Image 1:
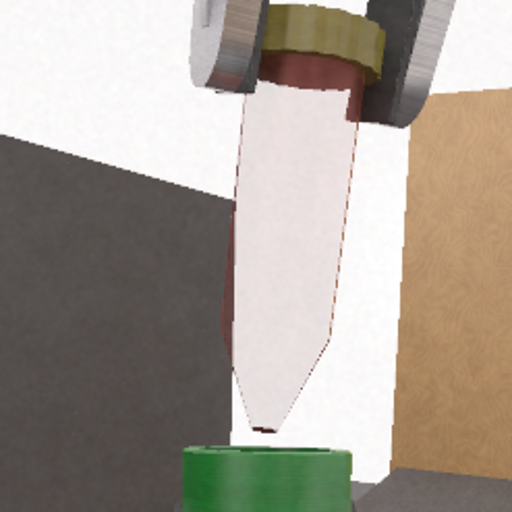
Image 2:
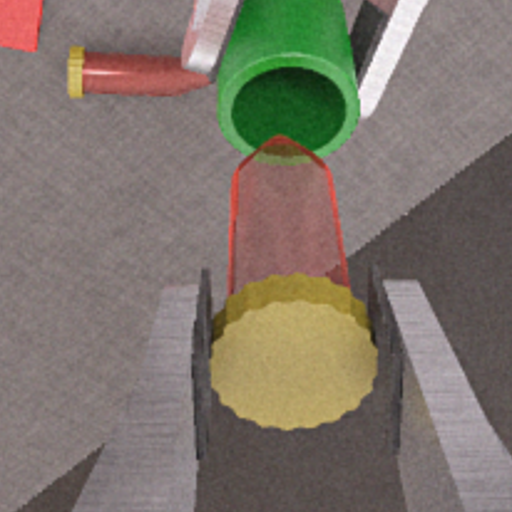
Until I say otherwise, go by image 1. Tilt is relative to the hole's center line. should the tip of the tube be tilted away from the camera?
no
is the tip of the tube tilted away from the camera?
yes
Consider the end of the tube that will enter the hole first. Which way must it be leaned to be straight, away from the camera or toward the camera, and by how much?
Toward the camera, 11°
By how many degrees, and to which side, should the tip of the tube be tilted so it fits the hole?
6° to the right
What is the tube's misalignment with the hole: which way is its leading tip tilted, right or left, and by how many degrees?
Left, 6 degrees
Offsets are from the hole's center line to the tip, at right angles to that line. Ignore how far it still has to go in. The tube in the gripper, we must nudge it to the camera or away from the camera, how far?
To the camera, 6.0 mm.
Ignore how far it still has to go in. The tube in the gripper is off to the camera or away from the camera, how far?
Away from the camera, 6.0 mm.
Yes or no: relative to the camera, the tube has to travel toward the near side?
Yes
